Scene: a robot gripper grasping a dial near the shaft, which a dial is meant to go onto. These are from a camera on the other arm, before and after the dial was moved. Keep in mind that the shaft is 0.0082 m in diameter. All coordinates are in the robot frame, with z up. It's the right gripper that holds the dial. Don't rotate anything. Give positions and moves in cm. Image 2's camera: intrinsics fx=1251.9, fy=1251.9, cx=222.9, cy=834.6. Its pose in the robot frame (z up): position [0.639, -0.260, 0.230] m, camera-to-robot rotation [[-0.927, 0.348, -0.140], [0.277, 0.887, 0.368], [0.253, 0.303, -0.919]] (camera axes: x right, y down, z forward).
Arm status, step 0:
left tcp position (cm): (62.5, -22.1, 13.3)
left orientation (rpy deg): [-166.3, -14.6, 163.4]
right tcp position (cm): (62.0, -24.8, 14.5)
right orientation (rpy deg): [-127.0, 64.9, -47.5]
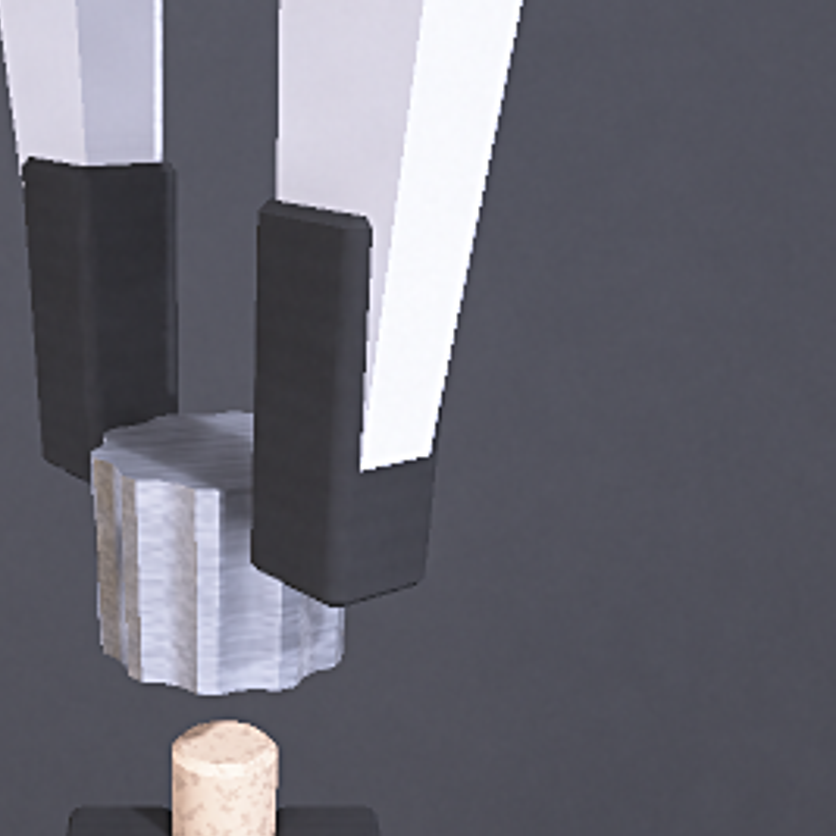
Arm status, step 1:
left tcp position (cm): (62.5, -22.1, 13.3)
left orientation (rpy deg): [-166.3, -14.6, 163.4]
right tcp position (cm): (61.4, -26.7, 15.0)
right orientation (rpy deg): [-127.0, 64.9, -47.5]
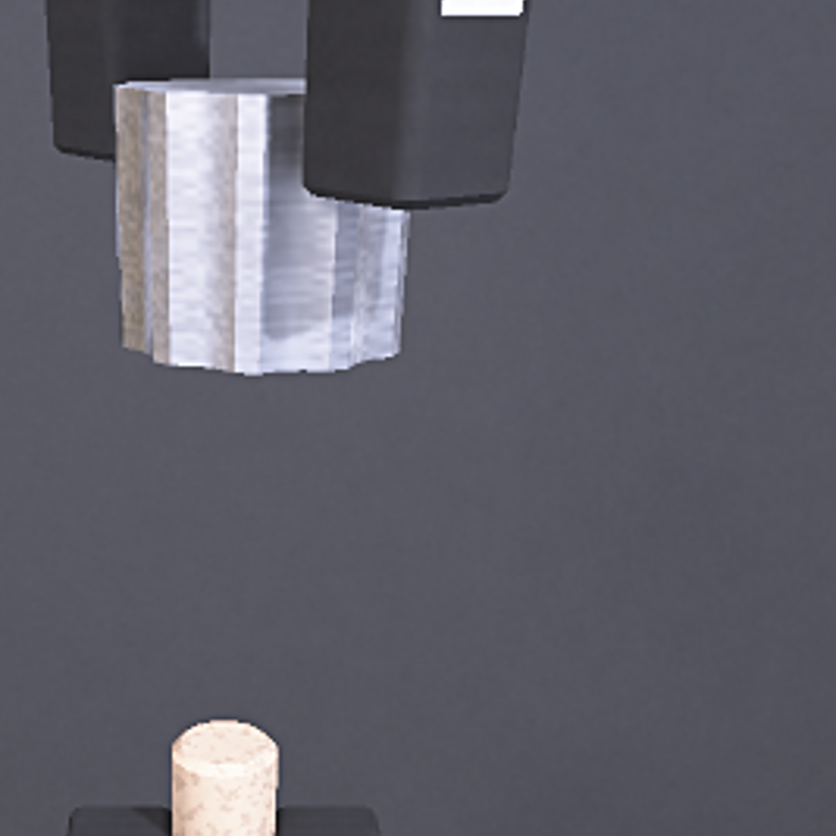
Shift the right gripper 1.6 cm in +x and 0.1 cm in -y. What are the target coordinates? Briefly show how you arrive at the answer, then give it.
Now at (61.4, -26.7, 15.0)
Move by (1.6, -0.1, 0.0)
x: 61.4 + 1.6 = 63.0
y: -26.7 - 0.1 = -26.8
z: 15.0 + 0.0 = 15.0
Answer: (63.0, -26.8, 15.0)
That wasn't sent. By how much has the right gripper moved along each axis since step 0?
(-0.6, -1.9, 0.5)
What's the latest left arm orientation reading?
[-166.3, -14.6, 163.4]
